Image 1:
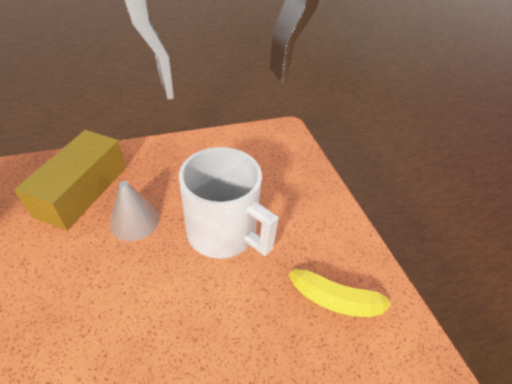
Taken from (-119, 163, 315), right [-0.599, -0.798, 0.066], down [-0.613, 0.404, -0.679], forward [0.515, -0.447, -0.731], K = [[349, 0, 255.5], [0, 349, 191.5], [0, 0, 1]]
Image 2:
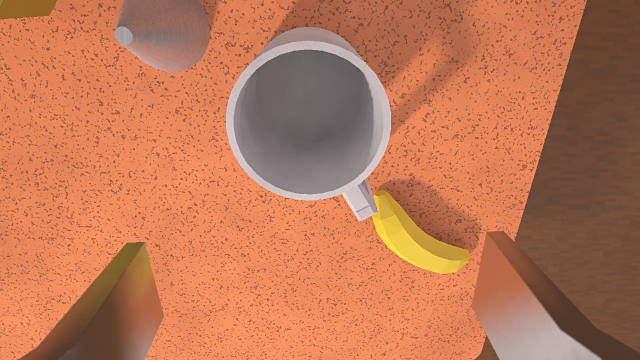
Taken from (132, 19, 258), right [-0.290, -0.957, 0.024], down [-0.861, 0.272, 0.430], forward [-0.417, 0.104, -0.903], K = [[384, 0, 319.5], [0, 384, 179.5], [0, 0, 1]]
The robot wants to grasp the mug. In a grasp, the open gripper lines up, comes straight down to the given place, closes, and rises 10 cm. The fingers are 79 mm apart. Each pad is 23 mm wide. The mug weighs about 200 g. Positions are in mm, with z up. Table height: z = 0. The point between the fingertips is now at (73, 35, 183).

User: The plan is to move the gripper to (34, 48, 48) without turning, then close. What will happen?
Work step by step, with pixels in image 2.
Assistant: Open fingertips: (247, 185) and (377, 182)
Their height above the table: 48 mm
Way in: clear.
The fingers overlap it by 37 mm from their tips.
Width at the pads: 33 mm
Once gripped, the pads press on it head-on.
Weight: about 200 g
Center of mass: (314, 111), 42 mm horizontally from the middle of where it's gripped
The pads can hold that.
Answer: It's held firmly, and lifts cleanly.
